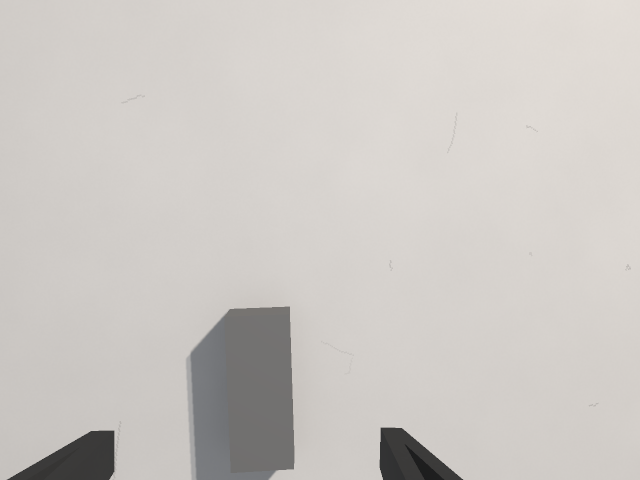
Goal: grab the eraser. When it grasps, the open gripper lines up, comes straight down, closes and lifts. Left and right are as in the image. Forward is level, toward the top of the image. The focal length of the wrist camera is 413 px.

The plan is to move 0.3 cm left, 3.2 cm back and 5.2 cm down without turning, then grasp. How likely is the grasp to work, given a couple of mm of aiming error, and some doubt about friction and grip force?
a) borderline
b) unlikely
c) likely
c
